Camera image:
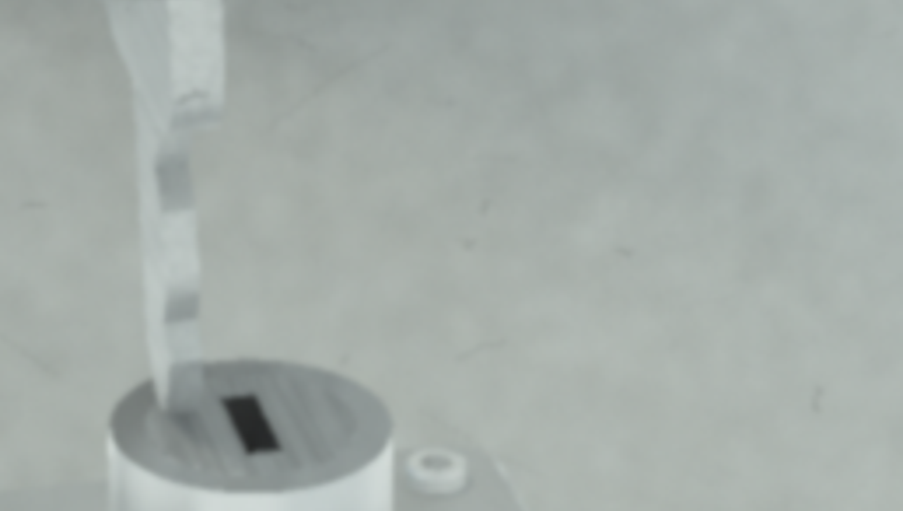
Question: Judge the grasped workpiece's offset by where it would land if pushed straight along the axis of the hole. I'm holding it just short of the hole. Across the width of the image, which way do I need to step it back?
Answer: To the right.
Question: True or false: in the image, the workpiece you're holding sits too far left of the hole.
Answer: True
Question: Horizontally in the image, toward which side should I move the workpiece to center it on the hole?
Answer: The right.
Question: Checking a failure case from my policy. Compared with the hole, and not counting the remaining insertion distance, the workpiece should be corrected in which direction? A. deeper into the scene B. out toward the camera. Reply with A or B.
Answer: B
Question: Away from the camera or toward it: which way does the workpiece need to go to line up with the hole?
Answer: toward
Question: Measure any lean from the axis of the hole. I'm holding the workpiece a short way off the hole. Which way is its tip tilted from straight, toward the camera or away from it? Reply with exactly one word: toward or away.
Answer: away
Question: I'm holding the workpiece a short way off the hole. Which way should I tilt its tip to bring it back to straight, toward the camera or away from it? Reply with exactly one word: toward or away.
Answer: toward
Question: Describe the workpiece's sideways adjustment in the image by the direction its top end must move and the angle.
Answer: Right, 2.0°
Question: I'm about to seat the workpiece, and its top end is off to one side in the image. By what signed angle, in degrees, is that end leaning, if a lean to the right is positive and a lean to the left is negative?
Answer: -2.0°
